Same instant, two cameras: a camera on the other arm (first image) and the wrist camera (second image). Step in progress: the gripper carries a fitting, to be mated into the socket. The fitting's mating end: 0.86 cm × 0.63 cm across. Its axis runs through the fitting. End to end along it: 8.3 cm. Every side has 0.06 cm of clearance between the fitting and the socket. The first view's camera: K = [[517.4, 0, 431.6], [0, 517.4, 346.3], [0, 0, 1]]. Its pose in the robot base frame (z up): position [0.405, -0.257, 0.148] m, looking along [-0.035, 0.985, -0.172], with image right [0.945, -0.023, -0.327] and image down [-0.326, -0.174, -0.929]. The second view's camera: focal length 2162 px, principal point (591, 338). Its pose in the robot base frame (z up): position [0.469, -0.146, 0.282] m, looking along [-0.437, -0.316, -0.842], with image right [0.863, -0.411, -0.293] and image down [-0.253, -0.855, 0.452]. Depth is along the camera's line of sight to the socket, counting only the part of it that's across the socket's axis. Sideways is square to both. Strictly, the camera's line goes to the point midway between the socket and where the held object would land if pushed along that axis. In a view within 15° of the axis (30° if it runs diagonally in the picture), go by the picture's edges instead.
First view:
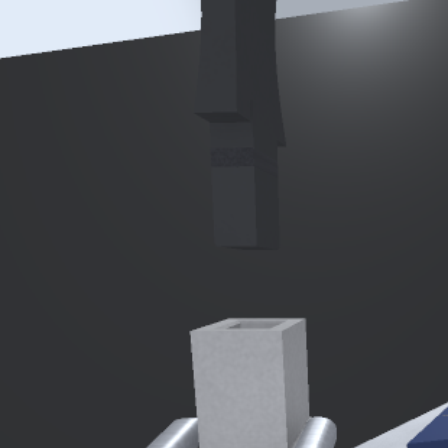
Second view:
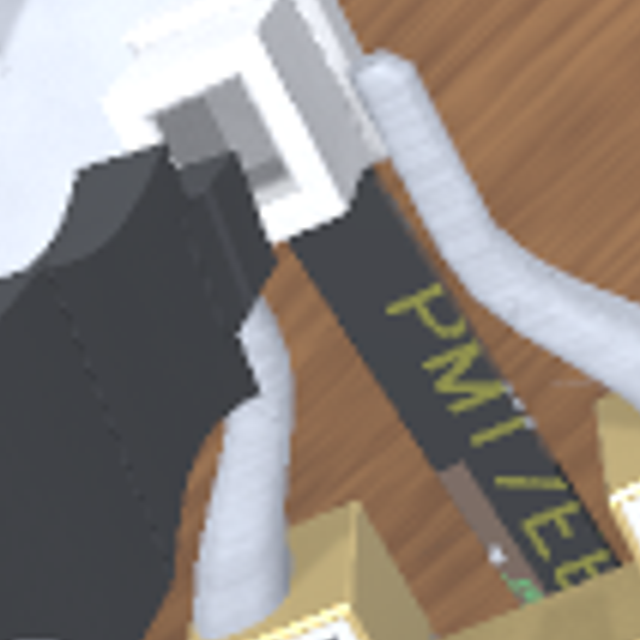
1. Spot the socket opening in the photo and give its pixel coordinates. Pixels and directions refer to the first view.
(253, 324)
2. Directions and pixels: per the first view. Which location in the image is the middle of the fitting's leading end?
(248, 248)
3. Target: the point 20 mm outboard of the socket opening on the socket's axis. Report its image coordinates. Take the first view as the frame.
(245, 193)
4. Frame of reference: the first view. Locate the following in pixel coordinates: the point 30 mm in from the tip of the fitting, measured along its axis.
(241, 37)
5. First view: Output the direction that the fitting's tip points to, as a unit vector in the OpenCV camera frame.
[-0.01, 0.99, 0.12]
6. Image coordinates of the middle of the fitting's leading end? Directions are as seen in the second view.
(216, 217)
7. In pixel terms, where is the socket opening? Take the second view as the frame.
(224, 156)
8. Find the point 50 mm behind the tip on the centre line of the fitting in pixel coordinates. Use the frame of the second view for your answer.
(40, 468)
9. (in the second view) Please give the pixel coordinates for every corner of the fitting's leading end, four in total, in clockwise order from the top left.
(156, 176), (236, 151), (275, 258), (197, 282)
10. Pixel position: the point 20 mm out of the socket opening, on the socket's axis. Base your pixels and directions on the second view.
(179, 235)
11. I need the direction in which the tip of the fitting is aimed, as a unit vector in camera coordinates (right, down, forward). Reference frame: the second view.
[0.01, -0.30, 0.95]
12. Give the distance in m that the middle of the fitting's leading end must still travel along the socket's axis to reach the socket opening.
0.0118 m
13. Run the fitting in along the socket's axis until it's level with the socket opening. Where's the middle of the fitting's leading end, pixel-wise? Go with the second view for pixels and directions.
(240, 172)
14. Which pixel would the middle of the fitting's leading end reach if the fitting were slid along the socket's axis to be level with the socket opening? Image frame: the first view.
(253, 325)
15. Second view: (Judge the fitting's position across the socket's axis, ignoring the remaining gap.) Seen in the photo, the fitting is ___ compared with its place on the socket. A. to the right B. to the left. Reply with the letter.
A
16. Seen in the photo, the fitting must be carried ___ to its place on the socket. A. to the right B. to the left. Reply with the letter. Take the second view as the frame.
B
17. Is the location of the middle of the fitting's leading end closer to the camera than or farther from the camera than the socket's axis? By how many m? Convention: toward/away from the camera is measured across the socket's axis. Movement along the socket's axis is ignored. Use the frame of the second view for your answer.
farther, 0.0005 m
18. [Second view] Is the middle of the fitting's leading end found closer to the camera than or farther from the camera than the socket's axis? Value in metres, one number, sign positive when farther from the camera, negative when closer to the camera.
0.0005
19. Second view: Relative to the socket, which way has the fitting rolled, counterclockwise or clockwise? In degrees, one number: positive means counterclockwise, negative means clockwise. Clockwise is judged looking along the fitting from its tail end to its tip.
-6.6
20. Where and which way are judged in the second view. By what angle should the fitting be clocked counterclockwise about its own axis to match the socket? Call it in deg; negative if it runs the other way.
6.6
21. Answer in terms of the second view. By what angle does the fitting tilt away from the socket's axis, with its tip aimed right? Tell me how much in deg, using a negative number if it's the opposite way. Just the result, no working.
2.1
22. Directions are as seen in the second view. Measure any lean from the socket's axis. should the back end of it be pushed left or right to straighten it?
right
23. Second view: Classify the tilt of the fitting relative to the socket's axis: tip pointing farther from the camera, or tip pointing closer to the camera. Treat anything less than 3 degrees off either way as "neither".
neither
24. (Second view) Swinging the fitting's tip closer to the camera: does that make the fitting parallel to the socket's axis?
yes
